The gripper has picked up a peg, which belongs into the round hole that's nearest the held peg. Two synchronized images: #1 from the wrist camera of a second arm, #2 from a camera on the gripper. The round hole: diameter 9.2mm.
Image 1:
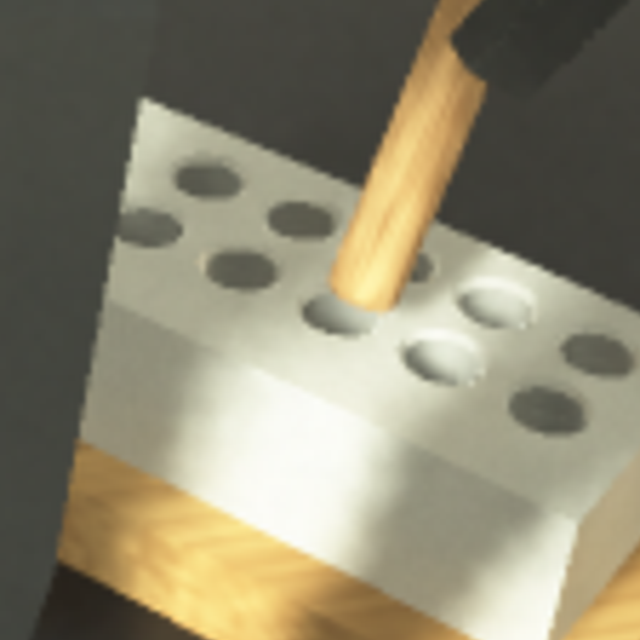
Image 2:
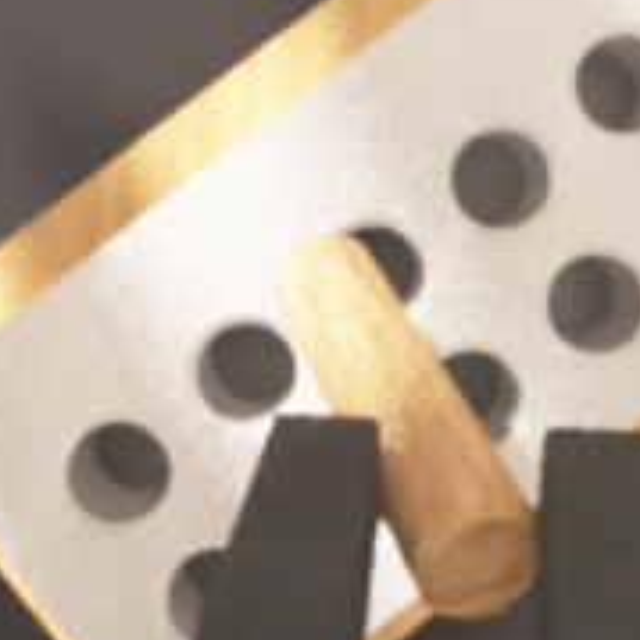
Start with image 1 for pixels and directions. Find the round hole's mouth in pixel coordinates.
(341, 309)
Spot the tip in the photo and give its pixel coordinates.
(358, 300)
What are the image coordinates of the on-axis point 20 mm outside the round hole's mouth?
(362, 170)
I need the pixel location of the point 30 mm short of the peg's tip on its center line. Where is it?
(454, 67)
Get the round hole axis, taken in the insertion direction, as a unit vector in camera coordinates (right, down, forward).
[-0.08, 0.65, 0.76]
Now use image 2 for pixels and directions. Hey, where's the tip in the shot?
(322, 276)
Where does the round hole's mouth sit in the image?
(375, 276)
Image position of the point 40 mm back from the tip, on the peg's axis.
(469, 538)
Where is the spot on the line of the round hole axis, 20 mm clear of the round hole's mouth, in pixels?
(382, 288)
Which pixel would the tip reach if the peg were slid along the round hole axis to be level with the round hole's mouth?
(322, 274)
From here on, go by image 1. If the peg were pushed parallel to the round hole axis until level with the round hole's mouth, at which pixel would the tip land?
(353, 331)
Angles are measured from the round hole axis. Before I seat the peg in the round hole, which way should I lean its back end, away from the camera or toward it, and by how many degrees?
Toward the camera, by 23 degrees.
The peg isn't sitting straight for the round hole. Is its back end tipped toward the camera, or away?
Away
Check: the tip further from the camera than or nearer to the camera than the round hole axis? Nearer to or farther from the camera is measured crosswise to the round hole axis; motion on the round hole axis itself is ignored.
Nearer
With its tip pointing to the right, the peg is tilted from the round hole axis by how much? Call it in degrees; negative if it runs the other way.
-13
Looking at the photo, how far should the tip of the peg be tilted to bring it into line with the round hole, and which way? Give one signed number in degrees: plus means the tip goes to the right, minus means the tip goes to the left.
13°
